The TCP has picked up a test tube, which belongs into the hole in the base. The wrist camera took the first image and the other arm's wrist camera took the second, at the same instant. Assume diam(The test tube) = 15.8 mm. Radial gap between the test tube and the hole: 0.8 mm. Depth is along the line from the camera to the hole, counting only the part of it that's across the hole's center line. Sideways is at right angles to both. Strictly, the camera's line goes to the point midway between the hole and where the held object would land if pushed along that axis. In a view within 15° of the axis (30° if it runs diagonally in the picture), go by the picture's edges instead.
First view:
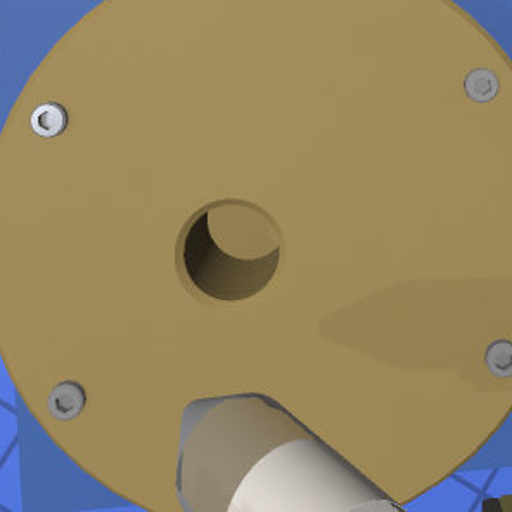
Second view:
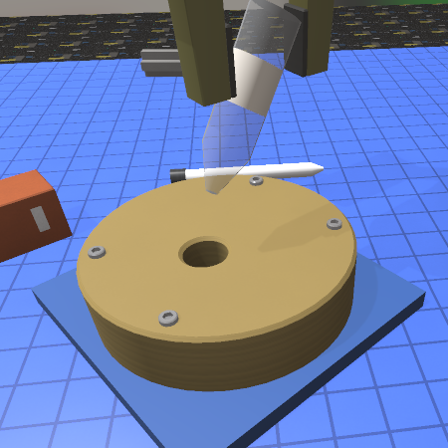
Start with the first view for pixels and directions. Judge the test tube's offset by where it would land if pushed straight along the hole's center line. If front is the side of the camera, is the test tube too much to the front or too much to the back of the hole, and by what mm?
Too much to the back, 12 mm.
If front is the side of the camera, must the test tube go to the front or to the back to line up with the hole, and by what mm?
To the front, 12 mm.
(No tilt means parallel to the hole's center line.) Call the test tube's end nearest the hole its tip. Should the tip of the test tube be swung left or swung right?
It should be swung right.
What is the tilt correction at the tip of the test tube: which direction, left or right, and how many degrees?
Right, 28.6°
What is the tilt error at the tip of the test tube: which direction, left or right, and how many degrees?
Left, 28.6°
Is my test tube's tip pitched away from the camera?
Yes.
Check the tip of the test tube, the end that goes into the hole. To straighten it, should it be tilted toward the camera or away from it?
Toward the camera
